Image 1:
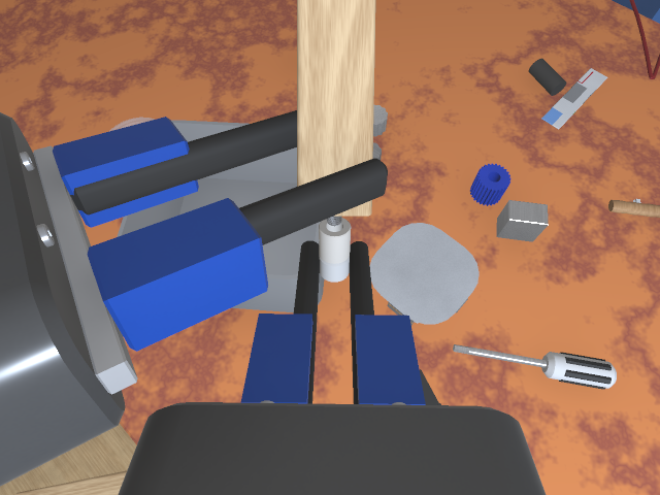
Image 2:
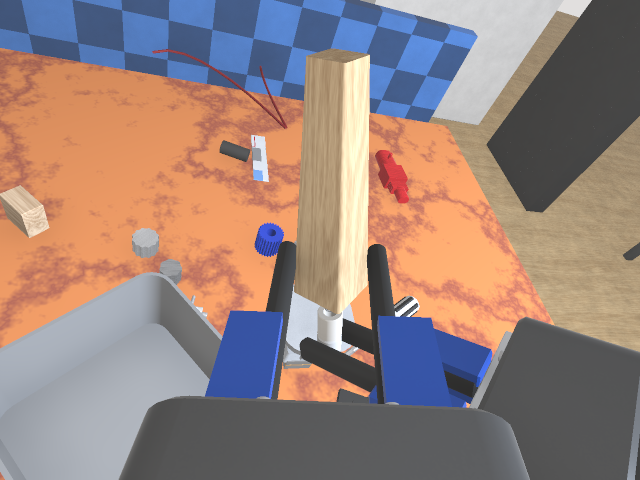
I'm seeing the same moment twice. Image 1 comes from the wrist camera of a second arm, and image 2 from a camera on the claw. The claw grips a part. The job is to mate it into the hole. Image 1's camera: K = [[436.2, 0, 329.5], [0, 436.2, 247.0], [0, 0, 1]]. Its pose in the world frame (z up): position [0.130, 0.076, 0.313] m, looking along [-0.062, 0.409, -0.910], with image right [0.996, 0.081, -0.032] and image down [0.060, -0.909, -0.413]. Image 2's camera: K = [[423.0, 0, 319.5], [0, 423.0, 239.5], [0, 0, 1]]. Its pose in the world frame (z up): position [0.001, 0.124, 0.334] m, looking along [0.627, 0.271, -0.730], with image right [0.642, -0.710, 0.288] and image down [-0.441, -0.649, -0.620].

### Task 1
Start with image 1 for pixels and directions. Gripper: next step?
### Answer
It's lined up and straight, so push it straight in.

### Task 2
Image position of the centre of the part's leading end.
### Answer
(334, 221)

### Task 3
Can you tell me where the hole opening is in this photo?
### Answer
(334, 226)

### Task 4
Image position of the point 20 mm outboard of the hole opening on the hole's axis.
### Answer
(335, 184)

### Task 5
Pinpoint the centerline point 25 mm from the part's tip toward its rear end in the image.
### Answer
(334, 167)

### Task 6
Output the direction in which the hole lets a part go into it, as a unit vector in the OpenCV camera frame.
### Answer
[0.00, 0.72, 0.70]

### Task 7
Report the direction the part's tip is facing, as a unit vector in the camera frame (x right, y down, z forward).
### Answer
[0.00, 0.72, 0.70]

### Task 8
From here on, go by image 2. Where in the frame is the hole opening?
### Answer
(330, 311)

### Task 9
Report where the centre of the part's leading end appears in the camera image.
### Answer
(330, 308)

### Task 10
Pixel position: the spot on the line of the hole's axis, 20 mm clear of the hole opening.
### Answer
(331, 281)

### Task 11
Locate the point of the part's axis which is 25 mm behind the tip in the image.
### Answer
(331, 269)

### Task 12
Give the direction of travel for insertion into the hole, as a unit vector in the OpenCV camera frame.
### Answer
[-0.01, 0.81, 0.58]

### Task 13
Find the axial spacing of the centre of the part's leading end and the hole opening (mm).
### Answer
3 mm

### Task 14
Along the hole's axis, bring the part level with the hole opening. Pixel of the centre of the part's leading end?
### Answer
(330, 311)

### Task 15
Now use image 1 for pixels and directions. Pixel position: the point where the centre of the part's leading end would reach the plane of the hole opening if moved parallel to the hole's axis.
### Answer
(334, 226)
